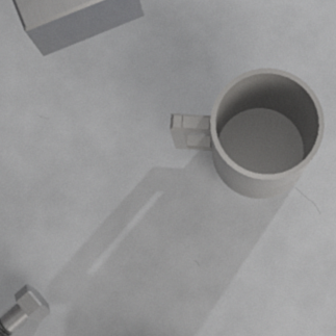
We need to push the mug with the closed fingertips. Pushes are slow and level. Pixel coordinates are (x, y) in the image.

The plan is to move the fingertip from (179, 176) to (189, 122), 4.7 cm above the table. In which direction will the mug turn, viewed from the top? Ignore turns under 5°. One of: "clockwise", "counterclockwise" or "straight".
clockwise

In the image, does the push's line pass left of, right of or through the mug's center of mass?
Left of it

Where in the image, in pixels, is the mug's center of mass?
(254, 139)

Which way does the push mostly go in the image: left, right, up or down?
up
